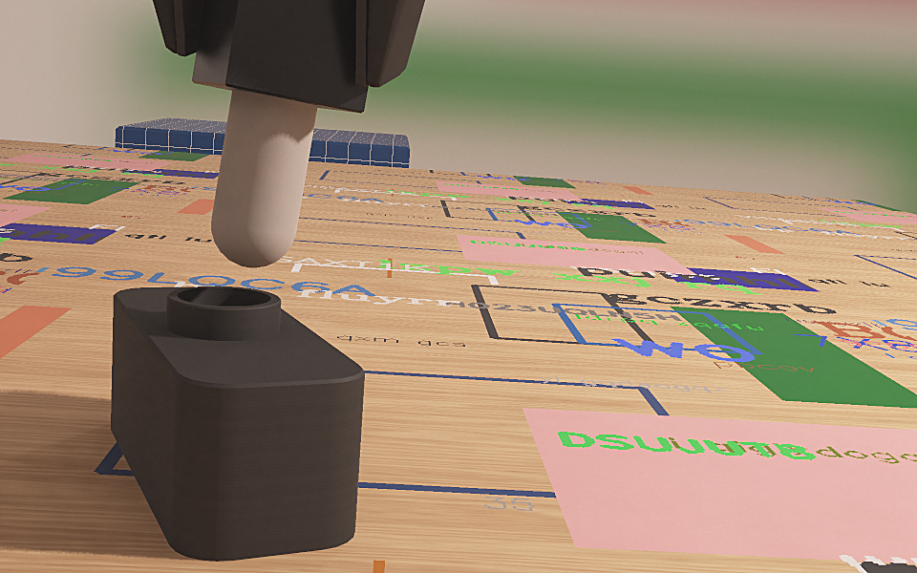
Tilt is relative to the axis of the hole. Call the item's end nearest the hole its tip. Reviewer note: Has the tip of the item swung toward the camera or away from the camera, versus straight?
The tip has swung 2.5° toward the camera.
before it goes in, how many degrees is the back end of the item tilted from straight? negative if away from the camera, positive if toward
-2.5°
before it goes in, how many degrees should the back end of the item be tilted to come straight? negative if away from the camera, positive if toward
+2.5°
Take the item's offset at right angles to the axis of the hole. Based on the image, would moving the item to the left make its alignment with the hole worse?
No
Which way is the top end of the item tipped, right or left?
It's tipped right.
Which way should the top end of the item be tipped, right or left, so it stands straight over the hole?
It should be tipped left.
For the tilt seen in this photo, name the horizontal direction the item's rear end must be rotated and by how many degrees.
Left, 6.9°
